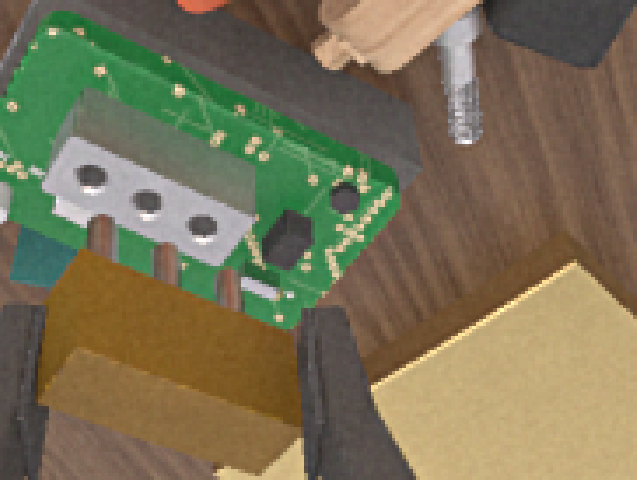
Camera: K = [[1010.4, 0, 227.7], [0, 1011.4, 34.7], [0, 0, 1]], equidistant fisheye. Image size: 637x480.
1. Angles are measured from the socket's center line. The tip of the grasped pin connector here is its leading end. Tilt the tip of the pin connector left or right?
Right

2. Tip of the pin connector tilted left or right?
Left

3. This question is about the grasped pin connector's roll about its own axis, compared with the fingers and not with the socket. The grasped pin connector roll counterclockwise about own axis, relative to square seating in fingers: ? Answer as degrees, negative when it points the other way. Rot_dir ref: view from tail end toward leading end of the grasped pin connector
-32

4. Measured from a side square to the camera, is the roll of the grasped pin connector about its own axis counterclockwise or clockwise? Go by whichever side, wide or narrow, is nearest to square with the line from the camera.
Clockwise

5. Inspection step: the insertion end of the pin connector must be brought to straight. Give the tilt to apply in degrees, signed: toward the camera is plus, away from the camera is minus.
3°

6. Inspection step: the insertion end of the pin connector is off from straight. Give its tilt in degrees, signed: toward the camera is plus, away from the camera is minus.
-3°

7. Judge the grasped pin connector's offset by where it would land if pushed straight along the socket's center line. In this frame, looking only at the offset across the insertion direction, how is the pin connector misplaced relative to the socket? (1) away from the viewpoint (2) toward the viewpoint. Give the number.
2

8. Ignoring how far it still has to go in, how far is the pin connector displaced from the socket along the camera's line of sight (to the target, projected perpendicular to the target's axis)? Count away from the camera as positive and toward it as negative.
-12.0 mm

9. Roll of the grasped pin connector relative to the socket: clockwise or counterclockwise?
Clockwise
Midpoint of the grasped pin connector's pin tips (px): (166, 252)
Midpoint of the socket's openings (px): (147, 204)
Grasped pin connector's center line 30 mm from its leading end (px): (173, 389)
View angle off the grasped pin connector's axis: 41°
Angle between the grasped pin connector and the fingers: 4°
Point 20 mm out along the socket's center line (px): (136, 277)
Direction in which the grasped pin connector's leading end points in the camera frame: [-0.08, -0.48, 0.87]
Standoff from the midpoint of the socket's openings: 25.1 mm
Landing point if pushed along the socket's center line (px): (178, 159)
